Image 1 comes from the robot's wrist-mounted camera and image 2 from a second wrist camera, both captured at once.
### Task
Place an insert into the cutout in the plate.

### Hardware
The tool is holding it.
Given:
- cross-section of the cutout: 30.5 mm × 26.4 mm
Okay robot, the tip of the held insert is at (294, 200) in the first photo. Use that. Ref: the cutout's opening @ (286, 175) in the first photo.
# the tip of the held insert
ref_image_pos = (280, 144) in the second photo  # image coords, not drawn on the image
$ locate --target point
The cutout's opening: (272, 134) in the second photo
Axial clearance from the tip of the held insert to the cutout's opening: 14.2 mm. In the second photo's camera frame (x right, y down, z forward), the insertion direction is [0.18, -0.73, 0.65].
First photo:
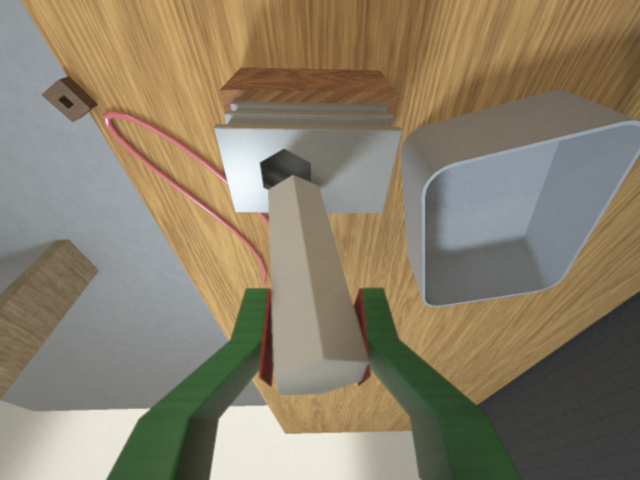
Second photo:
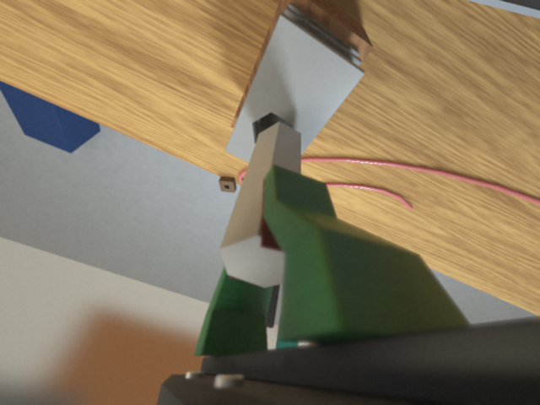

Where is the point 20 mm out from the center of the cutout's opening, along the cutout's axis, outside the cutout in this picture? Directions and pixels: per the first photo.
(282, 197)
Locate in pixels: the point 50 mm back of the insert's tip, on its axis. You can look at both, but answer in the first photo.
(306, 279)
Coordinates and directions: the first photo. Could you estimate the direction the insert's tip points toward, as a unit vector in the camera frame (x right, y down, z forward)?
[-0.16, -0.70, 0.70]
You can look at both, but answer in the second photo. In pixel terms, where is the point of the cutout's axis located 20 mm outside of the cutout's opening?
(266, 151)
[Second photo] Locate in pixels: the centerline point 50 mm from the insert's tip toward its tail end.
(272, 196)
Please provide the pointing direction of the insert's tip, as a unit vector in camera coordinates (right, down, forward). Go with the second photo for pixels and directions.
[0.11, -0.65, 0.75]
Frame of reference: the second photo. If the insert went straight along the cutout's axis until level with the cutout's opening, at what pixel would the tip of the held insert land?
(283, 132)
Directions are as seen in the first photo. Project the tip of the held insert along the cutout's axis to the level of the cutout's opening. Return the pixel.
(296, 185)
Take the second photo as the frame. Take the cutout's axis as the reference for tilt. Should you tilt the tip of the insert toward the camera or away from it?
toward
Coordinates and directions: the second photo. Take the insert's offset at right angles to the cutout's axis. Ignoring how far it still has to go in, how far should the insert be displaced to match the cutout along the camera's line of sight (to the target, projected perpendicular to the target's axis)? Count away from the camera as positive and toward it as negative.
+4 mm
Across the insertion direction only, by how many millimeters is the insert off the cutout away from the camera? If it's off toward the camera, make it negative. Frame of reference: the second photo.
-4 mm
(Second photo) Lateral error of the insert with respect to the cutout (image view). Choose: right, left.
Right
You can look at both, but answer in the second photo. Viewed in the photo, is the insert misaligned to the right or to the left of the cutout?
Right
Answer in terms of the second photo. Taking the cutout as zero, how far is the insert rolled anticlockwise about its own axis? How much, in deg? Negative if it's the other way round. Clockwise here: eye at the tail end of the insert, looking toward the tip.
0.5
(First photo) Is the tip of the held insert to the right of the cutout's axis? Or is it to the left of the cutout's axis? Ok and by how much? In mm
Right, 6 mm
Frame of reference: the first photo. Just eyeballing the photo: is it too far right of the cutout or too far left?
It's too far right.
